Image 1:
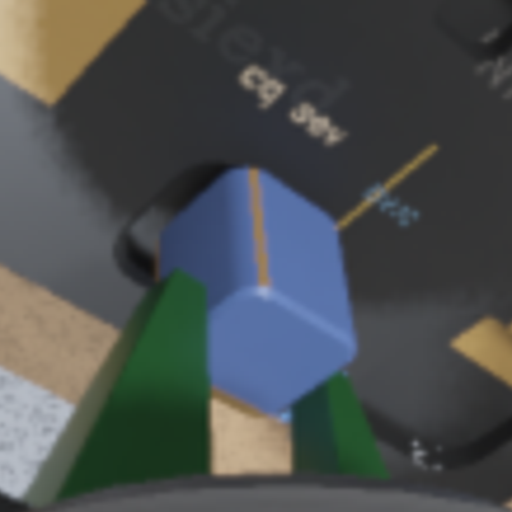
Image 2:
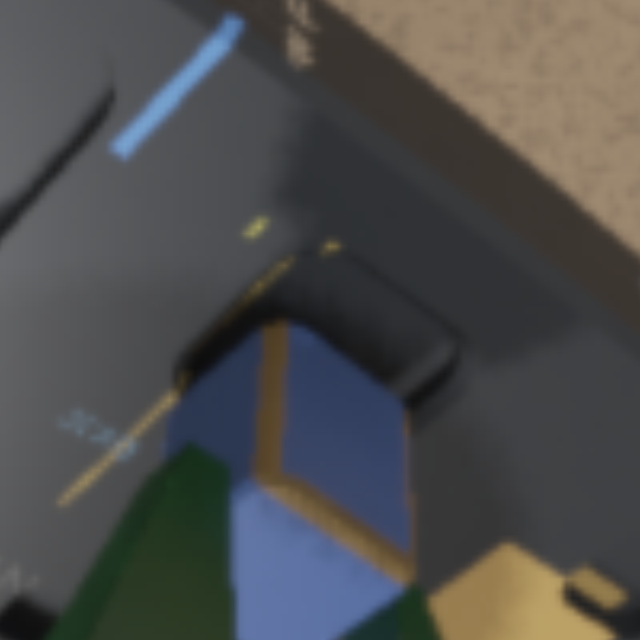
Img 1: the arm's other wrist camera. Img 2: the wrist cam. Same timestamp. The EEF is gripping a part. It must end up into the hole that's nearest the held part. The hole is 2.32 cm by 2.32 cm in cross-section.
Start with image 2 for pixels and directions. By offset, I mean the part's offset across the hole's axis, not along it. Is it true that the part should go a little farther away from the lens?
No
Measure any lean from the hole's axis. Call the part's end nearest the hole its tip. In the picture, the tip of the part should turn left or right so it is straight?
left
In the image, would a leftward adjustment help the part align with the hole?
No
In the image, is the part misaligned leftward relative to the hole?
Yes
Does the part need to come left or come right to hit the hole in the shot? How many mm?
Right, 4 mm
